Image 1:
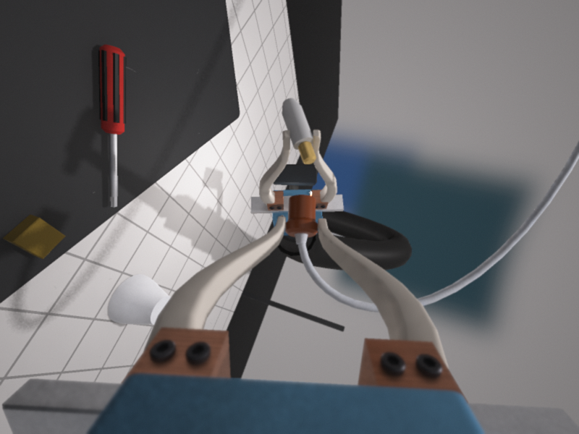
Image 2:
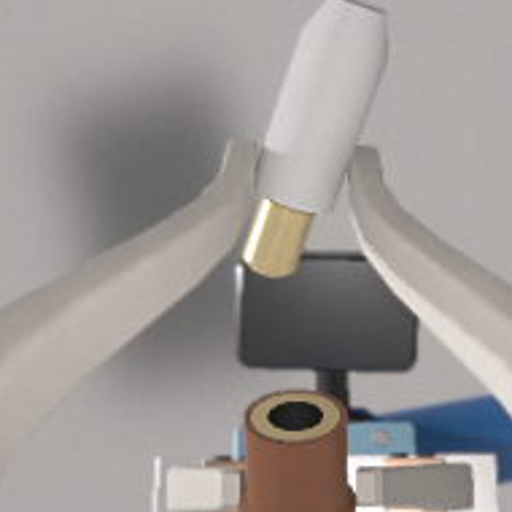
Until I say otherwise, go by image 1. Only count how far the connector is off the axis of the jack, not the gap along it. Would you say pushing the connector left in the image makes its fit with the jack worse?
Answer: No
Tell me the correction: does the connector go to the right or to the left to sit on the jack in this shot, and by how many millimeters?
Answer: To the left, 4.8 millimeters
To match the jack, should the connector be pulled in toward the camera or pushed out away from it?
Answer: Pushed out
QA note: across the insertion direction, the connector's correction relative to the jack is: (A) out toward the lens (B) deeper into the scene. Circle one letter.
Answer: B
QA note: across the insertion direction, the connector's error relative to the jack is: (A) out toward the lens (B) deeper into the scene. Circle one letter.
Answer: A
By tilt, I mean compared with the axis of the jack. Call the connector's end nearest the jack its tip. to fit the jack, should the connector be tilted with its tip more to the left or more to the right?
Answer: left
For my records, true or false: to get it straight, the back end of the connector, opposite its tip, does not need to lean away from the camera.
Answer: False
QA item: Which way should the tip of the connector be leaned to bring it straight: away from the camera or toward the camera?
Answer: The tip should be leaned 3° toward the camera.
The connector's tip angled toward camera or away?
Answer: away
